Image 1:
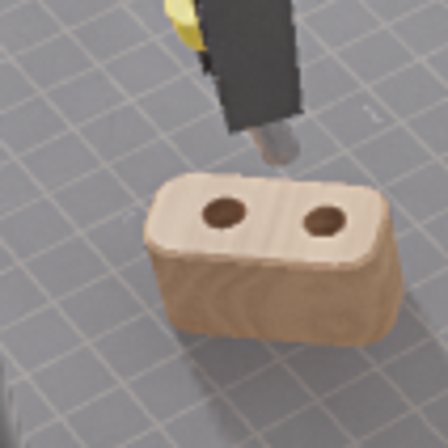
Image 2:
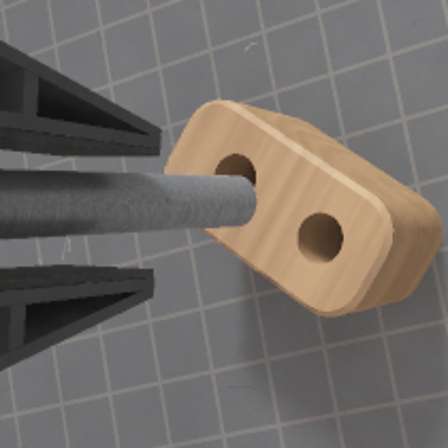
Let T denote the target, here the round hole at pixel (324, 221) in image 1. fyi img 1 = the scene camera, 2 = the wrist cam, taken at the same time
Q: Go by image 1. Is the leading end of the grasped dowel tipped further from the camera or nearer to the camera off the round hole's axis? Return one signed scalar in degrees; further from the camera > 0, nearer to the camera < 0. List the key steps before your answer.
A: Leading end at [282, 153]
10 mm back along its center line: [267, 123]
If it were straight, that would be at [274, 119]
The difference has a component of 2.4 px nearer to the camera
At about 3.33 px/mm, that's 2.4 / 3.33 = 0.7 mm
Its tail end leans asin(0.7 / 10) = 4° that way, so its leading end points further from the camera
Final answer: 4
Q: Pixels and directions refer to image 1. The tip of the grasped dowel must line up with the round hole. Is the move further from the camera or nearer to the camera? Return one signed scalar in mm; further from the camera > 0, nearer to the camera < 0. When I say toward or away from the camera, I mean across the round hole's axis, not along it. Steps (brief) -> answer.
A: Image 1: leading end at [282, 153], round hole at [324, 221]
Image 2: leading end at [241, 201], round hole at [319, 238]
Let g be the gap along the axis, d the offset away from image 1's camera, and s the offset to the right in image 1
s ≈ -5.5 mm
In image 1 it looks 15.6 mm out along the axis: 0.71 g + 0.71 d = 15.6
In image 2 it looks -6.6 mm across the axis (down is positive): -0.98 d + 0.2 s = -6.6
Solving: g = 16.4 mm, d = 5.6 mm
Final answer: -5.6
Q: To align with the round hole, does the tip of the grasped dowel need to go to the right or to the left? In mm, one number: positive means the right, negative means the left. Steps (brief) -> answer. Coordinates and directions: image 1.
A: Leading end at [282, 153], round hole at [324, 221]
Gap along the axis ≈ 16.5 mm
Pushed straight in, it lands at [295, 208]
Its miss has a component of 26.1 px to the left
Scale that way ≈ 4.71 px/mm
Offset = 26.1 / 4.71 = 5.5 mm
Final answer: 5.5
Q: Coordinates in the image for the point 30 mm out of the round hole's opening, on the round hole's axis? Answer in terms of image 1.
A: [302, 120]
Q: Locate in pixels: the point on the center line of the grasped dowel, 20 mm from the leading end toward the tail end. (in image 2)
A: [125, 202]
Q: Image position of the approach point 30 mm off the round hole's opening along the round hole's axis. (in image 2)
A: [205, 241]
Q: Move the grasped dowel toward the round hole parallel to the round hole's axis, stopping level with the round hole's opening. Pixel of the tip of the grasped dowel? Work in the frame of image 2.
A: [299, 204]
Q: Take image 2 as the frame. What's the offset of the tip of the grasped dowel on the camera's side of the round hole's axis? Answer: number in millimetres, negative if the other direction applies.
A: -4.6
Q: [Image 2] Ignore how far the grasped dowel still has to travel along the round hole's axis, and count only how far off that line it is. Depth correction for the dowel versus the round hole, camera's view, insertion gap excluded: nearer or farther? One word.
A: nearer
